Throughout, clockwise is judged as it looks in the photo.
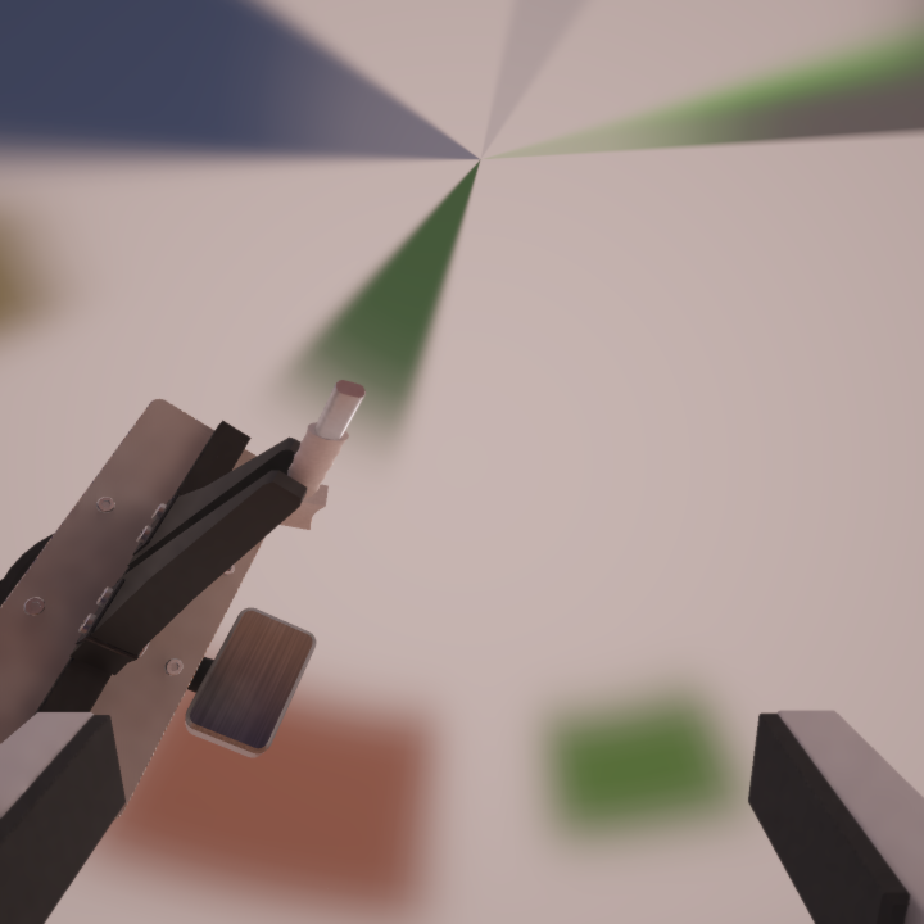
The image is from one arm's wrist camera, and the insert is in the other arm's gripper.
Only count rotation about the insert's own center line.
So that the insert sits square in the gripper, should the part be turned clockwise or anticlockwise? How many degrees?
clockwise, 16°
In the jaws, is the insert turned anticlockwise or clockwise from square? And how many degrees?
anticlockwise, 16°
